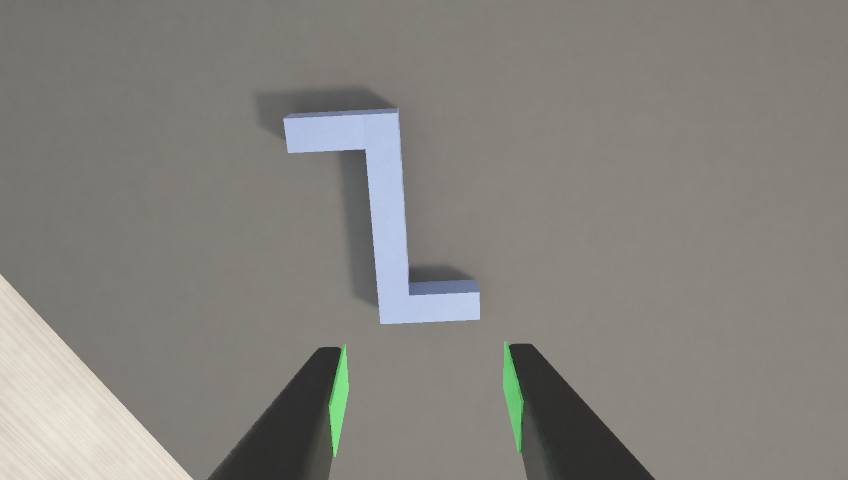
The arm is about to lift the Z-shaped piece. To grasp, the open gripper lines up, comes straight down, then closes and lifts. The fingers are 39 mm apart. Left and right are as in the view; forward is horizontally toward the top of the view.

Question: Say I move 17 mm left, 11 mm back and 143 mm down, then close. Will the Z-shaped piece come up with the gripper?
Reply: Yes.
